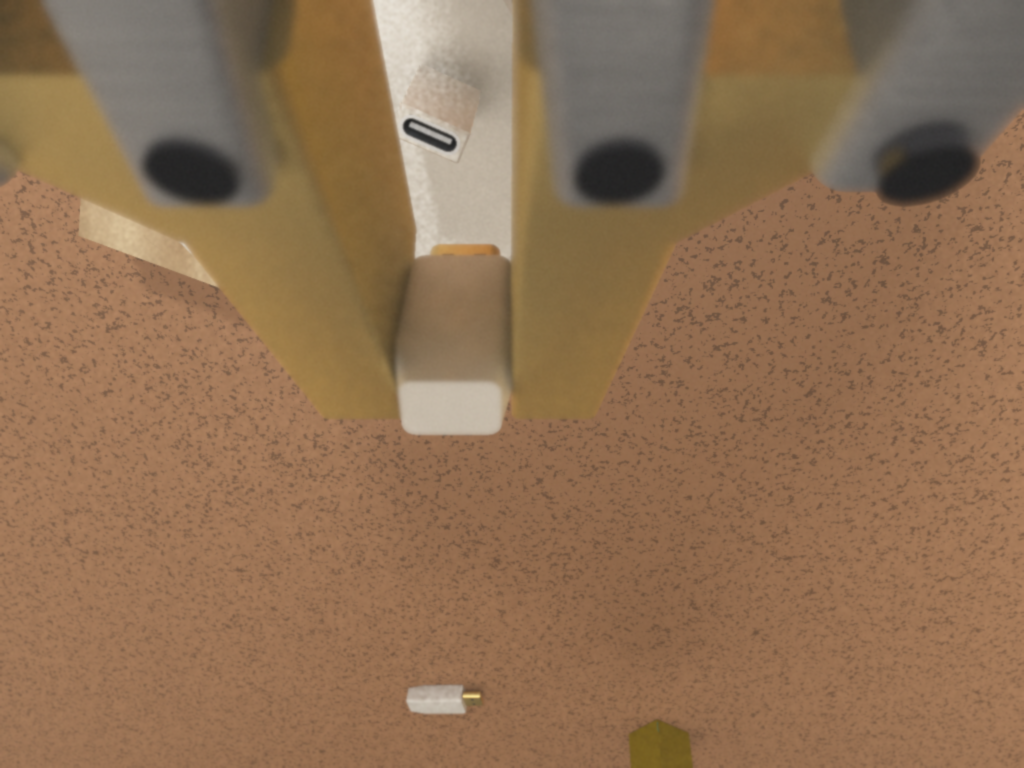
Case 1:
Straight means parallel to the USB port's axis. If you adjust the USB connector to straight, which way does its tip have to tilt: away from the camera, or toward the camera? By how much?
Toward the camera, 3 degrees

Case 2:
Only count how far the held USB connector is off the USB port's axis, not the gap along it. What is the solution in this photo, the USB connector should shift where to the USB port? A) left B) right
A

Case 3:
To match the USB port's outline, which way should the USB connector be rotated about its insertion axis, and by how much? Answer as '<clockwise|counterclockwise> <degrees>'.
clockwise 23

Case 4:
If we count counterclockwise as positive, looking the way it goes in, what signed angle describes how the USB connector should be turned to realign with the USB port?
-23°

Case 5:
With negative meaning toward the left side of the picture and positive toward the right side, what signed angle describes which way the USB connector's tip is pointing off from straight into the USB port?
-3°

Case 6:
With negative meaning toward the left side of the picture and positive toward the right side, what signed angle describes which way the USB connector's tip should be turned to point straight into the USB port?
+3°

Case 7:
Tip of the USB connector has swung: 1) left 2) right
1
